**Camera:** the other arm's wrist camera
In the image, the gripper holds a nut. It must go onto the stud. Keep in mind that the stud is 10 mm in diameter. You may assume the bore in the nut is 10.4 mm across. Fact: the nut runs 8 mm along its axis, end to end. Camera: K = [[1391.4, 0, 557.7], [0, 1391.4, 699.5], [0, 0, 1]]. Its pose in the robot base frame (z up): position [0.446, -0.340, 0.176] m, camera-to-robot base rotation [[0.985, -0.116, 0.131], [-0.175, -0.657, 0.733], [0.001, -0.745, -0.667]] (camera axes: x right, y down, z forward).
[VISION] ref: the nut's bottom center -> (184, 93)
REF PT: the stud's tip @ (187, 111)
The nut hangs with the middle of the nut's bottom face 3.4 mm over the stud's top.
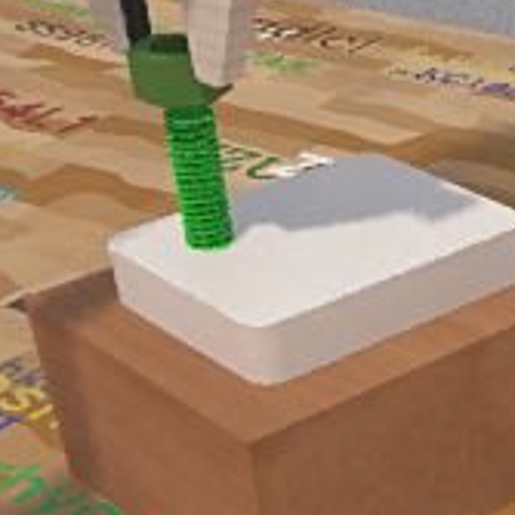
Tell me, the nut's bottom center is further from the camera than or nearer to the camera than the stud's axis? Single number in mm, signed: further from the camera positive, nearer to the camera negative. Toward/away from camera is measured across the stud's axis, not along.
-0.1

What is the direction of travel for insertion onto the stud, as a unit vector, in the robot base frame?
[0.00, 0.00, -1.00]

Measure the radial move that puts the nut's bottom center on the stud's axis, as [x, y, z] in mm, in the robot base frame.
[0.0, 0.1, 0.0]

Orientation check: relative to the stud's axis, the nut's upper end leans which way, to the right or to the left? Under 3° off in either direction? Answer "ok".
ok

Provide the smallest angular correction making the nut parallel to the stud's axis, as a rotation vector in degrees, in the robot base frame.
[0, 0, 0]
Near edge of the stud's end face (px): (189, 120)
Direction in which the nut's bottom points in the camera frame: [0.00, 0.75, 0.66]
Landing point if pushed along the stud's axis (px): (187, 111)
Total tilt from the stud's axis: 0°
